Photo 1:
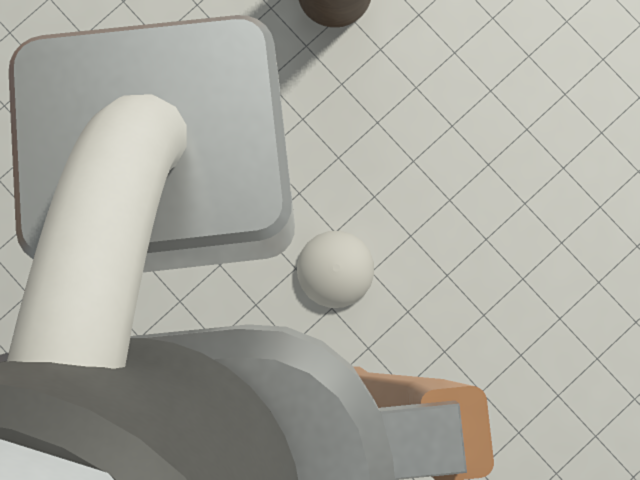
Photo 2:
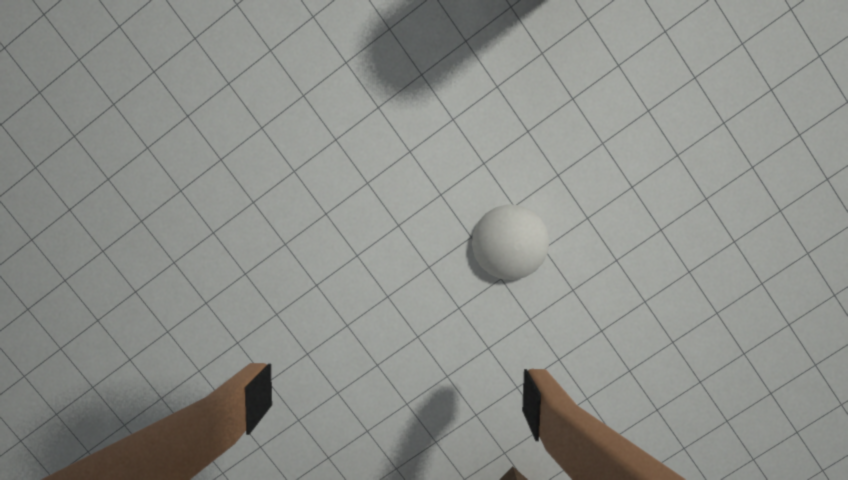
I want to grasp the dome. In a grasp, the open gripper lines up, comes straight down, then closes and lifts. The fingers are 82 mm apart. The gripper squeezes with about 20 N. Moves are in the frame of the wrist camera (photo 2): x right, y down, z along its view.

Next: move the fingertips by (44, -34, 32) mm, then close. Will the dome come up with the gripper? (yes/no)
no

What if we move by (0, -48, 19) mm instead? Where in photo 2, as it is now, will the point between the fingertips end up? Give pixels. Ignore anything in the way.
(400, 240)

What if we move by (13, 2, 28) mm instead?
(435, 366)

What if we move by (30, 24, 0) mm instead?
(488, 461)

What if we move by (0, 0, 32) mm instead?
(402, 357)
